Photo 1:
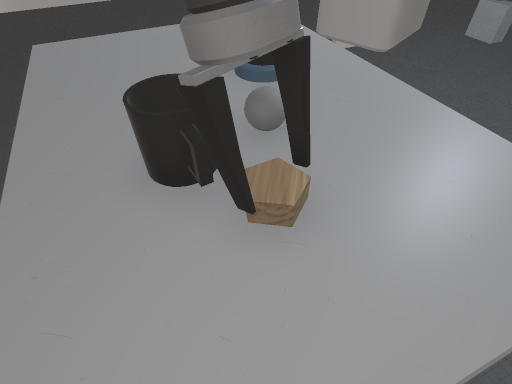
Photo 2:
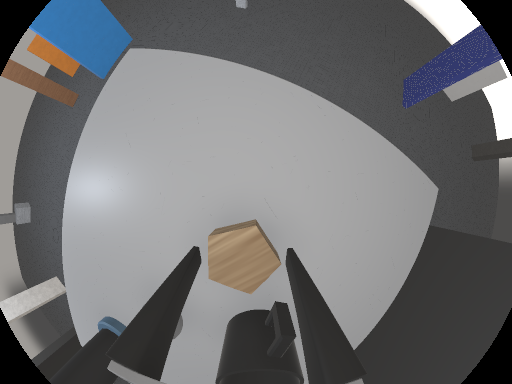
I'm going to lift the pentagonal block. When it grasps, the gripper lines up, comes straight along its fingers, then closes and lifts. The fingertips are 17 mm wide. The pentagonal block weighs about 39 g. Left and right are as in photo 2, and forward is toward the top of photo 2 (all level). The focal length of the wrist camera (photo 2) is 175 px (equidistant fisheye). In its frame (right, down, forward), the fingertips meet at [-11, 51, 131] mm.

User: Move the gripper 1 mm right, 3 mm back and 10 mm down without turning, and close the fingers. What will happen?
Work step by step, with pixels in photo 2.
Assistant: Open fingertips: [204, 252] and [284, 254]
Their height above the table: 13 mm
Way in: clear.
The fingers overlap it by 16 mm from their tips.
Width at the pads: 57 mm
Once gripped, the pads press on it head-on.
Weight: about 39 g
Center of mass: [241, 255]
The pads can hold that.
Answer: It's held firmly, and lifts cleanly.

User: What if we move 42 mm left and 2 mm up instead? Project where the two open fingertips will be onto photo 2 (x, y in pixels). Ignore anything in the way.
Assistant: [155, 250] and [232, 257]

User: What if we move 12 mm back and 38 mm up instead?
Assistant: [185, 290] and [294, 294]
